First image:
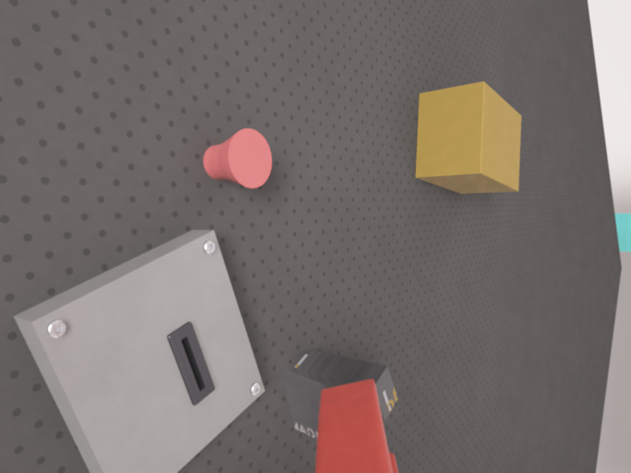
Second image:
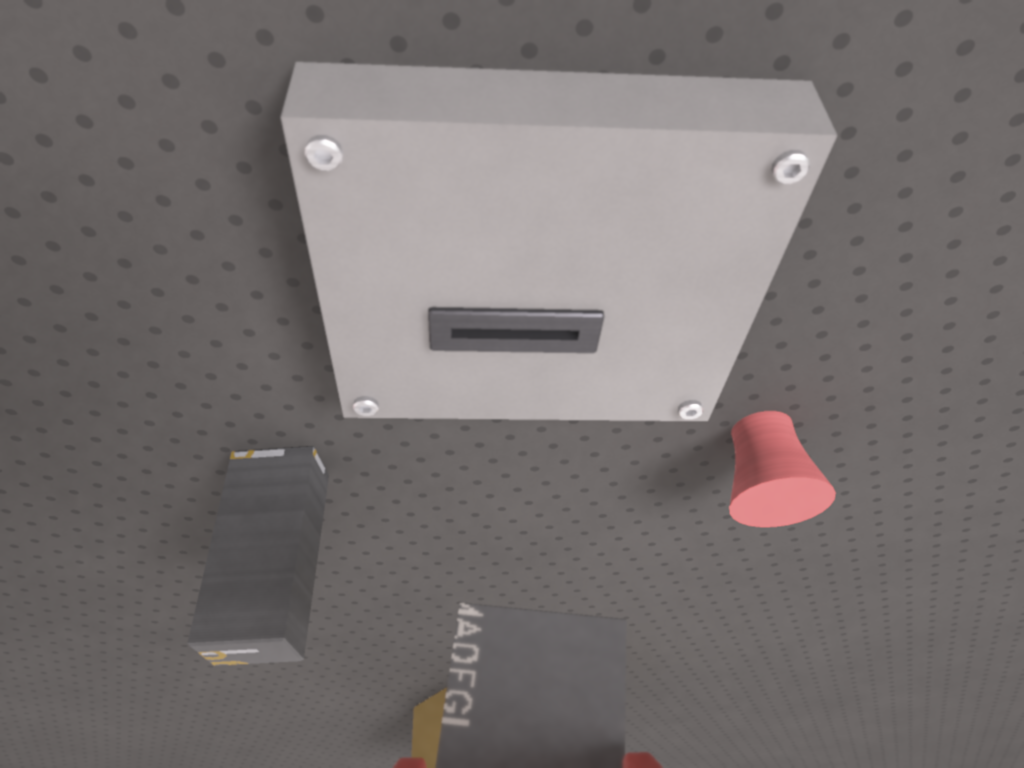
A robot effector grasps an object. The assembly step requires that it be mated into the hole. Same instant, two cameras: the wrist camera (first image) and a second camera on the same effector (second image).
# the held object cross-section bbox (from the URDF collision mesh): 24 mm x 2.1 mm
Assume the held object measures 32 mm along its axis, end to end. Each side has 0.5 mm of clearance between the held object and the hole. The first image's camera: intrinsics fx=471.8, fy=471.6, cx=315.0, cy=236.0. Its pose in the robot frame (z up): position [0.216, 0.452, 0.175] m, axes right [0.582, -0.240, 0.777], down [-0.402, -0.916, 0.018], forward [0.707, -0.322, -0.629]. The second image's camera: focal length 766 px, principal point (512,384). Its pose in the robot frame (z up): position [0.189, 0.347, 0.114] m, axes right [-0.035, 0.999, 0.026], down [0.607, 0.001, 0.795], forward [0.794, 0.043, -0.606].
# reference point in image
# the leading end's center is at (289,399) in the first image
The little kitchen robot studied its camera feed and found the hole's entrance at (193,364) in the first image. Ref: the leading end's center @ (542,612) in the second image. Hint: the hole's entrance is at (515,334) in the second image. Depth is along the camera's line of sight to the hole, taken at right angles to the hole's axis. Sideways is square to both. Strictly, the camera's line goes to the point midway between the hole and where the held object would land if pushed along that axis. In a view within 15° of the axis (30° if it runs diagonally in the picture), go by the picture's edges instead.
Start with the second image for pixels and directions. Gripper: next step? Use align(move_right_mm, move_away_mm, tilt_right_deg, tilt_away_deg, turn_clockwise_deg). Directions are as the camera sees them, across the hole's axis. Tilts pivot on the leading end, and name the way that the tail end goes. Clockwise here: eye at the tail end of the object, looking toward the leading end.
align(-2.4, 4.0, 7, 1, 3)
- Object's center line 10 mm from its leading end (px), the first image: (314,410)
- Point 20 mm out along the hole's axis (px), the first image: (225,374)
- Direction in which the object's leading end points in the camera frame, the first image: [-0.80, -0.14, 0.58]
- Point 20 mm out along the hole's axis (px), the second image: (518,419)
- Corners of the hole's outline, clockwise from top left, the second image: (451,328), (579,330), (578,340), (451,338)
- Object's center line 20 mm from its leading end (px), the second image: (530,763)
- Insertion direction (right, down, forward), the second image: [-0.03, -0.79, 0.61]
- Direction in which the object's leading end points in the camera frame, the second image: [0.10, -0.79, 0.61]
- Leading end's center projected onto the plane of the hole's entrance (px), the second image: (527,320)
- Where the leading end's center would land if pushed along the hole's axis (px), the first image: (183,365)

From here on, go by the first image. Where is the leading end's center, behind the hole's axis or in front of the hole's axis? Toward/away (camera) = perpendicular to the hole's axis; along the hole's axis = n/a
In front

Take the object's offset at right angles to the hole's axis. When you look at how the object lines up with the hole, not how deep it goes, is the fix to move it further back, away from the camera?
Yes
